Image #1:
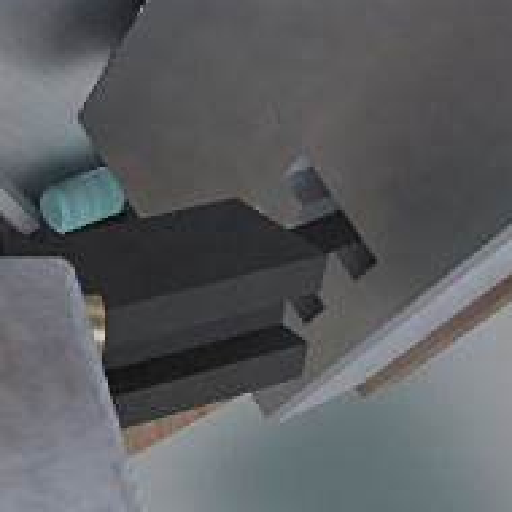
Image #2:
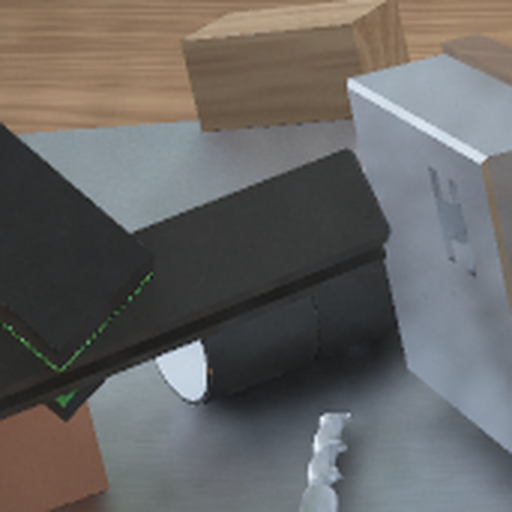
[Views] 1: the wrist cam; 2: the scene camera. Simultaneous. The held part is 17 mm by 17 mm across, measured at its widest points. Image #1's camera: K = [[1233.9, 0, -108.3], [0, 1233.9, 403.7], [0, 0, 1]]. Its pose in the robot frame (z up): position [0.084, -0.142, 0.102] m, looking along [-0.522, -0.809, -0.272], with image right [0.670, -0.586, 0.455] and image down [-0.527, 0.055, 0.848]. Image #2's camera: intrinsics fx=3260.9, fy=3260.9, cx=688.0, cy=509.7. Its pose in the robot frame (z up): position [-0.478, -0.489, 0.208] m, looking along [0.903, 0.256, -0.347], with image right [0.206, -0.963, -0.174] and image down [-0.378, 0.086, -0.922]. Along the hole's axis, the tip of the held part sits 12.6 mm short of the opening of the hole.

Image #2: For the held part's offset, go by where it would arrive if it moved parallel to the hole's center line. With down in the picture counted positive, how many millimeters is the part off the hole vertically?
-6.3 mm
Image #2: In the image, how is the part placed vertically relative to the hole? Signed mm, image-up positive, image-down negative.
+6.3 mm
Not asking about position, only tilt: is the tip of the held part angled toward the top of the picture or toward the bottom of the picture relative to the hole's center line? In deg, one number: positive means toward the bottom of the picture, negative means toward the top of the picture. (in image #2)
-7
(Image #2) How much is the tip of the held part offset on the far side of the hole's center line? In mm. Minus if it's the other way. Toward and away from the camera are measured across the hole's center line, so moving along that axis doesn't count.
3.3
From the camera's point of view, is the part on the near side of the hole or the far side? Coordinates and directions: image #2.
The far side.
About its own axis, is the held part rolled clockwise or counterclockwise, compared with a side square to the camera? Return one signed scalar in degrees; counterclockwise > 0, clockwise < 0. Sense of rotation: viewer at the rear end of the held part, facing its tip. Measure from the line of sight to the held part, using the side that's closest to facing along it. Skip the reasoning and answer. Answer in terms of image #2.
18
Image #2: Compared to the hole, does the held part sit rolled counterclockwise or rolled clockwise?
counterclockwise
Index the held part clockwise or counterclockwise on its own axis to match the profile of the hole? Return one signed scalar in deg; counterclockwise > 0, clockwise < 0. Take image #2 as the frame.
-33
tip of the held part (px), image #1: (274, 284)
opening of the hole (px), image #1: (304, 242)
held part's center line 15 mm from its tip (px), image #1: (175, 310)
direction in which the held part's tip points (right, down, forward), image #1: [0.91, -0.24, 0.35]
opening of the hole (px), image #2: (452, 221)
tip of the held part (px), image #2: (370, 205)
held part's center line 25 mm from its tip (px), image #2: (237, 258)
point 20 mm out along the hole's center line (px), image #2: (343, 250)
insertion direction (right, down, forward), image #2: [0.92, -0.28, 0.28]
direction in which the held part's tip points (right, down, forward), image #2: [0.89, -0.39, 0.25]
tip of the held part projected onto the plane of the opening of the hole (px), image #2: (438, 187)
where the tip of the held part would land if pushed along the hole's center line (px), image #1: (346, 255)
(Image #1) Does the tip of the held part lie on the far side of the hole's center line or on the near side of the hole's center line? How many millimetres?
near side, 6.1 mm
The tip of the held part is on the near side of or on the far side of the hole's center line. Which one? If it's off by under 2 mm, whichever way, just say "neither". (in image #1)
near side
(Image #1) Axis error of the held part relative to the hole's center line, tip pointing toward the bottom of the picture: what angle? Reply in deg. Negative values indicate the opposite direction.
6
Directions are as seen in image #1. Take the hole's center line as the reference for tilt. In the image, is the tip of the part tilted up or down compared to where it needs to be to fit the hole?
down
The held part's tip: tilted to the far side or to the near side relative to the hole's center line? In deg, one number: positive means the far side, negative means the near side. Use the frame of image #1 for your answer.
-2
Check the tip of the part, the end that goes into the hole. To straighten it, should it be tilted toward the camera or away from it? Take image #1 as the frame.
Away from it
